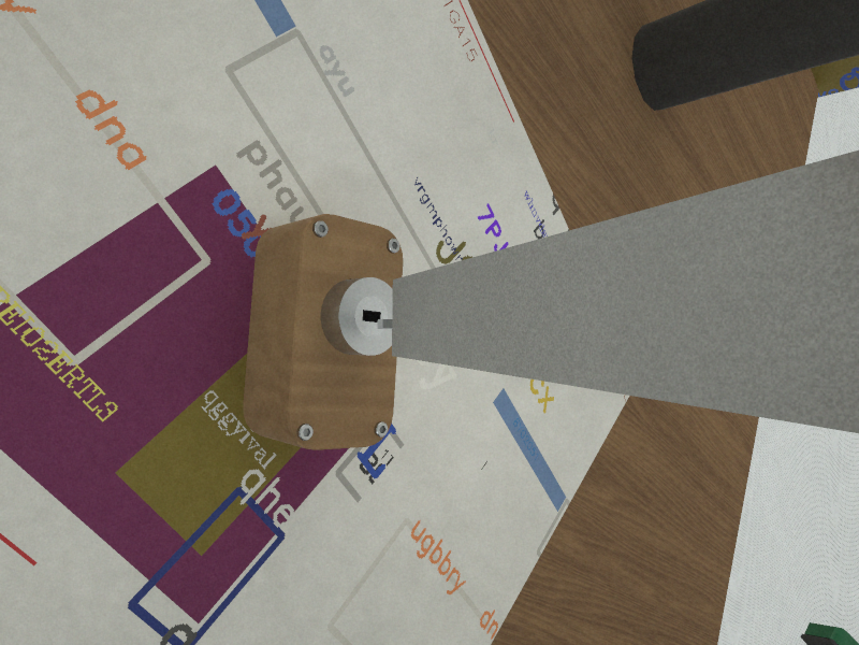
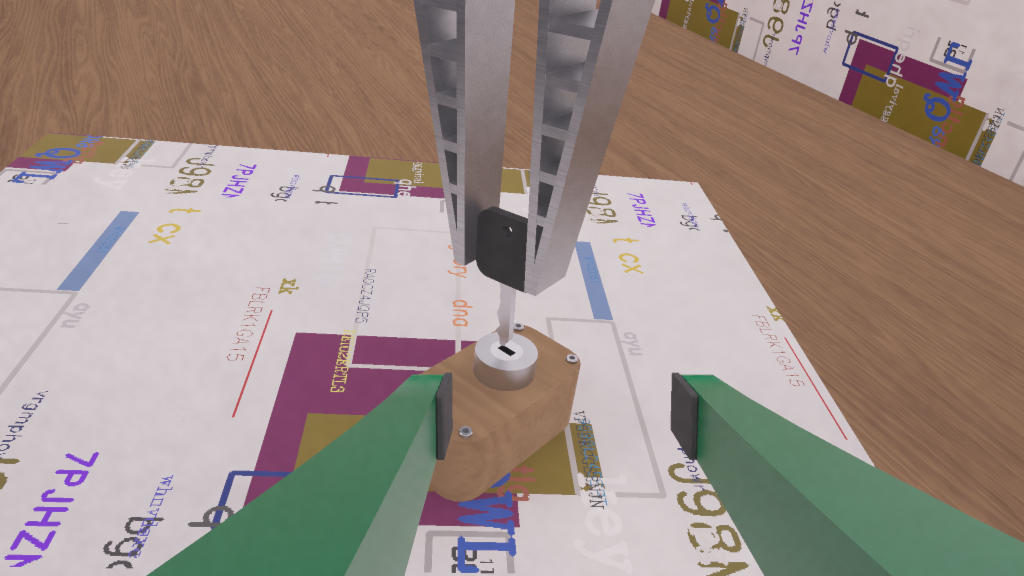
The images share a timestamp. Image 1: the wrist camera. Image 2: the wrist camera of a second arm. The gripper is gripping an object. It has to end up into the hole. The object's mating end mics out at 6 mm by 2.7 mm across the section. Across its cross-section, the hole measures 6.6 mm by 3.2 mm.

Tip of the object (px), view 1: [380, 324]
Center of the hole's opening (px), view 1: [371, 316]
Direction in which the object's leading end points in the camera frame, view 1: [-0.62, 0.01, 0.78]
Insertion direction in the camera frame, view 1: [-0.67, 0.01, 0.74]
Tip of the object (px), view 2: [503, 343]
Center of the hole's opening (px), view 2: [506, 350]
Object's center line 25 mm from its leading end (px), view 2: [507, 283]
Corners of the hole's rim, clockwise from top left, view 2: [497, 348], [502, 344], [516, 352], [510, 356]
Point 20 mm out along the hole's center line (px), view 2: [512, 305]
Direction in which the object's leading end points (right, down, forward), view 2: [-0.06, 0.87, 0.50]
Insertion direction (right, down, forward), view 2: [-0.11, 0.84, 0.53]
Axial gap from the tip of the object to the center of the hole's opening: 4.4 mm
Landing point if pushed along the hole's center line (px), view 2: [502, 353]
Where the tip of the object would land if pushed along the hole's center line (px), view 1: [371, 324]
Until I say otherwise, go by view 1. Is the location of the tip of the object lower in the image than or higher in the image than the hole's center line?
Lower
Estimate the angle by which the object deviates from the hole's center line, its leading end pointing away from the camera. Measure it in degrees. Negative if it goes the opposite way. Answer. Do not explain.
4
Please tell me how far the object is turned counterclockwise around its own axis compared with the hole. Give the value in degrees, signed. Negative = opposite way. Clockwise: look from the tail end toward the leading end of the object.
4
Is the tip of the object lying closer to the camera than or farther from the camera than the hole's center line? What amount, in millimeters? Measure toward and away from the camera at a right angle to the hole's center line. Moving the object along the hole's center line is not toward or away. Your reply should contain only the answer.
0.3 mm closer
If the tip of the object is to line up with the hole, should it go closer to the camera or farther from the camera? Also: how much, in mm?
0.3 mm farther
